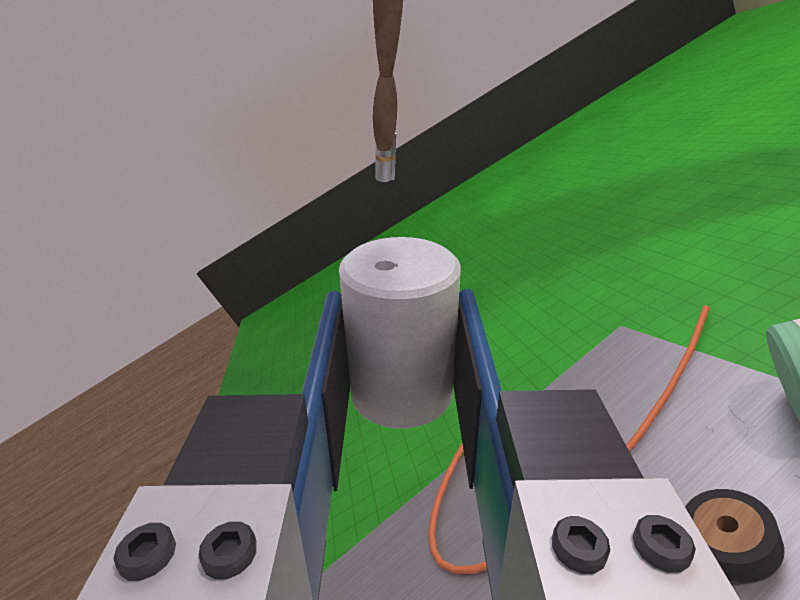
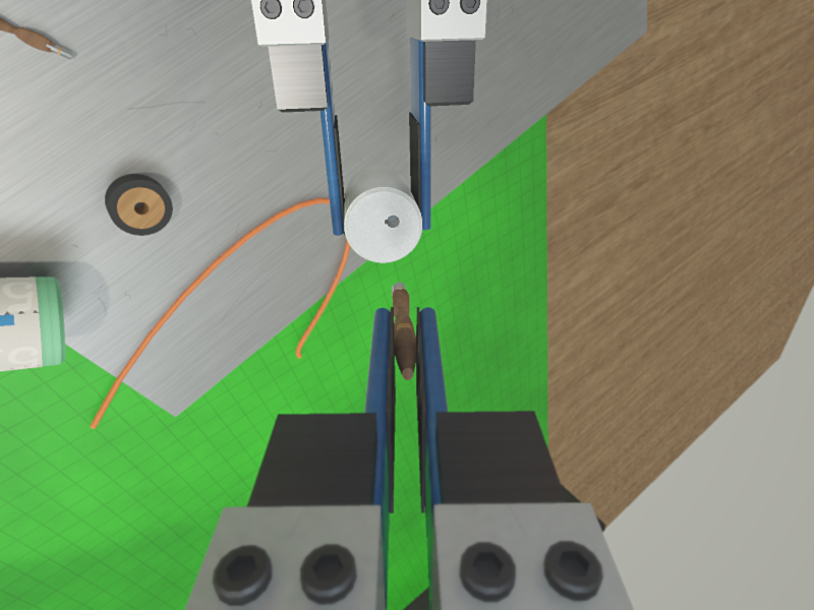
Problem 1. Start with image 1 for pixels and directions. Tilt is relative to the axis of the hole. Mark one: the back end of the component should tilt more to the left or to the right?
left

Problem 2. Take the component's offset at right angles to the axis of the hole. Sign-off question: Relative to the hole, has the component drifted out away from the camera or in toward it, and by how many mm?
Out away from the camera, 17 mm

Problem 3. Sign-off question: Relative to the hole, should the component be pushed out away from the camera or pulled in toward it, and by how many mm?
In toward the camera, 17 mm

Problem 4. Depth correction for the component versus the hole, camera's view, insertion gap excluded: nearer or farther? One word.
nearer

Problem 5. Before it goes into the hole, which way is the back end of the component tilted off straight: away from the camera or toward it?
The back end is tilted 5.4° toward the camera.
